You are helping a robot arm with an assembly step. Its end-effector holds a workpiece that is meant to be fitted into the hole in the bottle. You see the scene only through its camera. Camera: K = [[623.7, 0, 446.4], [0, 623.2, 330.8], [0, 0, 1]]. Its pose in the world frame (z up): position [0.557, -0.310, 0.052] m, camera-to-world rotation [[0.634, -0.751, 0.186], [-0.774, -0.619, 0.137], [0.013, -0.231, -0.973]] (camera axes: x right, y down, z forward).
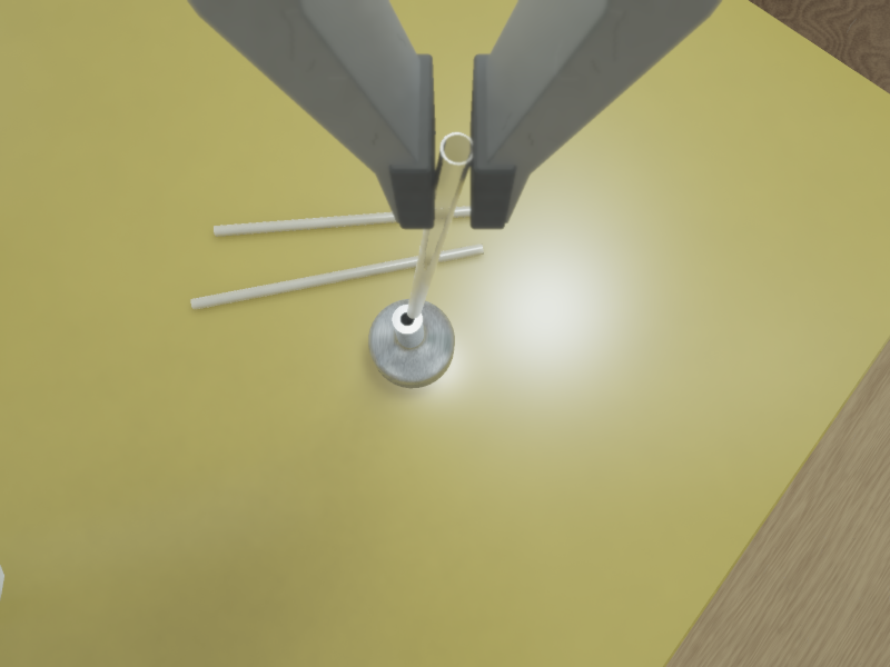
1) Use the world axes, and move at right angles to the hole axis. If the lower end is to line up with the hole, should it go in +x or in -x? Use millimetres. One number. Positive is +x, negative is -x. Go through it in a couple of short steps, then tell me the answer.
Move right ≈ -3.4 mm, along [0.63, -0.77, 0.00]
Move down in the image ≈ 0.4 mm, along [-0.77, -0.63, 0.00]
x: -3.4 × 0.63 + 0.4 × -0.77 = -2.4 mm
Answer: -2.4
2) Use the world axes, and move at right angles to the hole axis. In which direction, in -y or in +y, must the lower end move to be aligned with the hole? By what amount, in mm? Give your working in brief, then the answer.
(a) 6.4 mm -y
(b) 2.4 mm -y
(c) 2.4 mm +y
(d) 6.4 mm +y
Move right ≈ -3.4 mm, along [0.63, -0.77, 0.00]
Move down in the image ≈ 0.4 mm, along [-0.77, -0.63, 0.00]
y: -3.4 × -0.77 + 0.4 × -0.63 = 2.4 mm
Answer: c
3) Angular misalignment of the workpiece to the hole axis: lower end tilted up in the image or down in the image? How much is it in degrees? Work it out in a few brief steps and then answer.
Lower end at (413, 311)
50 mm back along its center line: (420, 286)
If it were straight, that would be at (408, 275)
The difference has a component of 11.3 px down in the image
At about 2.69 px/mm, that's 11.3 / 2.69 = 4.2 mm
Its upper end leans asin(4.2 / 50) = 5° that way, so its lower end points up in the image
Answer: 5 degrees up
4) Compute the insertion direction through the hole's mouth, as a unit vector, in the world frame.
[0.00, 0.00, -1.00]
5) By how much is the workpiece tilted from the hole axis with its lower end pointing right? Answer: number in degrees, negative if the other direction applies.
-5
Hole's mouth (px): (407, 319)
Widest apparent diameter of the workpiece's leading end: 14 px
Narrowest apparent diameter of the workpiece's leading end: 14 px
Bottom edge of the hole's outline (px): (407, 326)
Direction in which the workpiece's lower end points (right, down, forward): [-0.10, 0.15, 0.98]
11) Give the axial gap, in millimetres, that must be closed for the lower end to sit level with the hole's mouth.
Unclear when looking along the axis: roughly 0 to 19 mm. A side view would settle it.
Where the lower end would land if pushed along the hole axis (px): (414, 318)
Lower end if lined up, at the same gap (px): (406, 312)
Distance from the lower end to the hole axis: 3.4 mm
